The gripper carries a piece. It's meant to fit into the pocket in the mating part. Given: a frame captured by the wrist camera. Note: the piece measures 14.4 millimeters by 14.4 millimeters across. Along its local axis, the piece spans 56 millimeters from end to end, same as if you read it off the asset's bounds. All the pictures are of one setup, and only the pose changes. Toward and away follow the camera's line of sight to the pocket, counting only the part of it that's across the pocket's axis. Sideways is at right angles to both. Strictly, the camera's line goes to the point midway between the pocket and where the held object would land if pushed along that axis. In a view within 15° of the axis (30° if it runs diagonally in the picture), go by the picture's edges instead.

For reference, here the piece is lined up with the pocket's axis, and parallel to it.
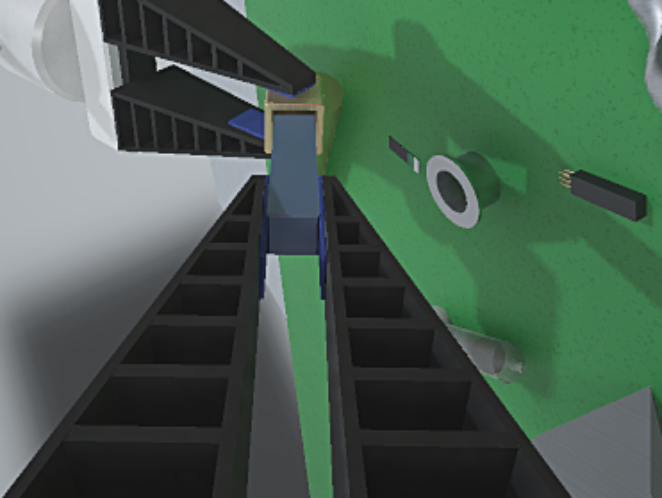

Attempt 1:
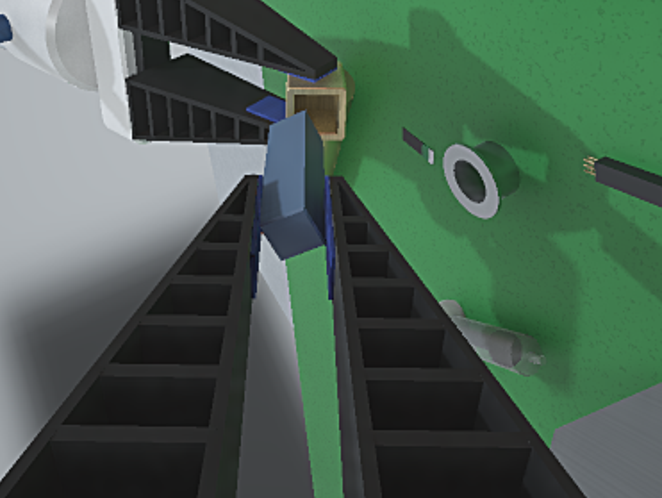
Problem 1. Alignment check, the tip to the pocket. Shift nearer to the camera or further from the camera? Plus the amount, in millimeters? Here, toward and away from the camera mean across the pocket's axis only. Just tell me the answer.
nearer, 6.8 mm
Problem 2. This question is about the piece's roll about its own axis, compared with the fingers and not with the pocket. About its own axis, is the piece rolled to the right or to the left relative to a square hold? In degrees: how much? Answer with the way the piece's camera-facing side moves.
left, 27.6 degrees
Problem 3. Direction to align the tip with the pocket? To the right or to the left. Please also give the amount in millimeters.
right, 7.2 mm
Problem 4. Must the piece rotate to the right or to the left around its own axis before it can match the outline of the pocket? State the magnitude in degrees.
right, 27.6 degrees
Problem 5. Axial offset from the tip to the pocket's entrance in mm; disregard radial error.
0.3 mm

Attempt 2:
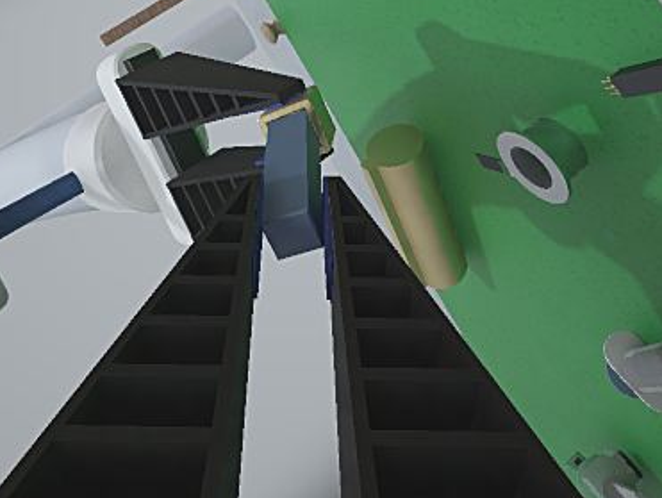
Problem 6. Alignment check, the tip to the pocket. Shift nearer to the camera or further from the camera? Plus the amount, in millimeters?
further, 1.9 mm
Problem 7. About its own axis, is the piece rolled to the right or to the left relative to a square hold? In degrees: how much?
left, 21.5 degrees
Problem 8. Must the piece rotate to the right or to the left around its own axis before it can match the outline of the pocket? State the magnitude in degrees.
left, 4.4 degrees
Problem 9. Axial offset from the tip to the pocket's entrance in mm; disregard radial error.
2.2 mm

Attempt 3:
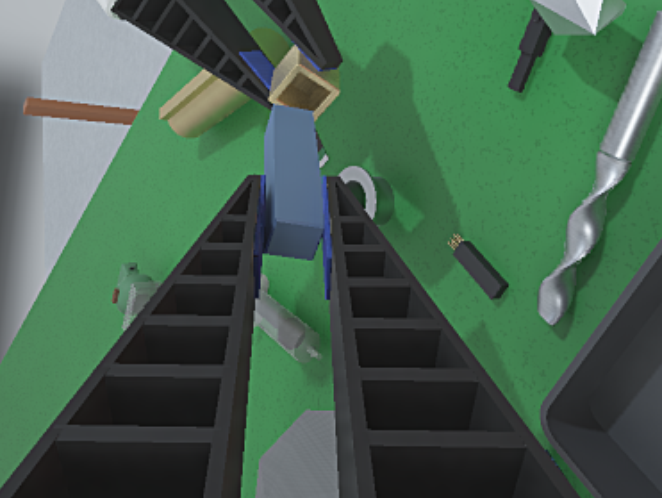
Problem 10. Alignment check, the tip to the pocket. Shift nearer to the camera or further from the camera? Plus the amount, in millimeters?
further, 3.0 mm
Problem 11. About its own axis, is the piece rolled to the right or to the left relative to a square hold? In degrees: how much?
right, 13.7 degrees
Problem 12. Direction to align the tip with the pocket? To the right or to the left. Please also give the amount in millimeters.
right, 5.1 mm
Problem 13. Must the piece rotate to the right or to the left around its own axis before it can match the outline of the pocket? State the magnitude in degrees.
right, 21.2 degrees
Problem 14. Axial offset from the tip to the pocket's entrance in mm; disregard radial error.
24.1 mm

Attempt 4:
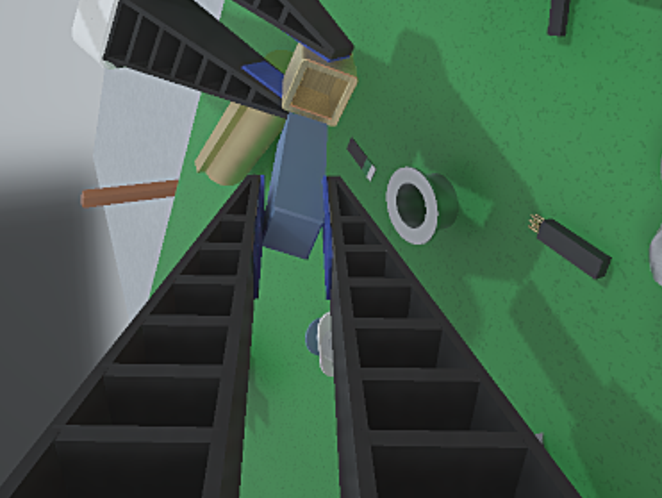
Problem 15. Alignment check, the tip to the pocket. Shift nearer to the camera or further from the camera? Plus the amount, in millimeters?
nearer, 15.4 mm
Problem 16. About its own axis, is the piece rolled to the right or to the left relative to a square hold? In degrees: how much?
right, 17.2 degrees
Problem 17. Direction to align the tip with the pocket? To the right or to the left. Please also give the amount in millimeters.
right, 6.8 mm
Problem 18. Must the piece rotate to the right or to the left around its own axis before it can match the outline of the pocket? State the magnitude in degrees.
right, 3.7 degrees
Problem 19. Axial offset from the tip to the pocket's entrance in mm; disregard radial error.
0.8 mm
